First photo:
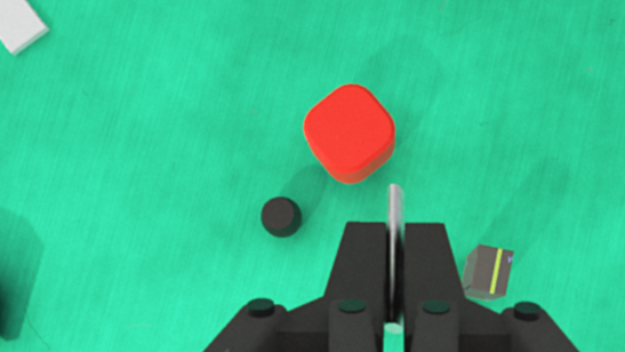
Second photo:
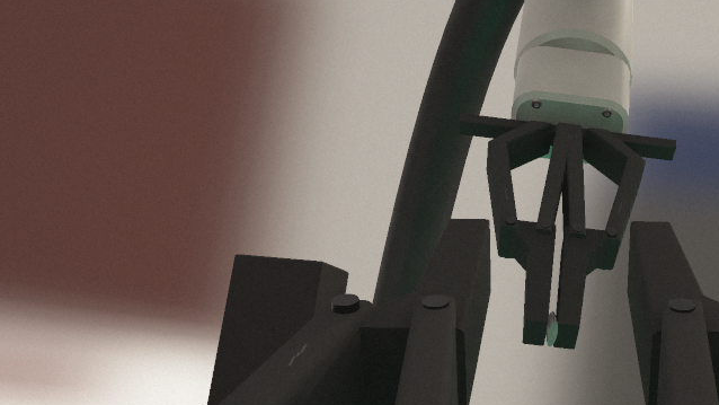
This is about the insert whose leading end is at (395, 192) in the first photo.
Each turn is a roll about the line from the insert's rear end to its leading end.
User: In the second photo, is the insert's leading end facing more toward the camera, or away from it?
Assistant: toward
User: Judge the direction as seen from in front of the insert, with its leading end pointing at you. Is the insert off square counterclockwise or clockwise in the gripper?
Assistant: clockwise
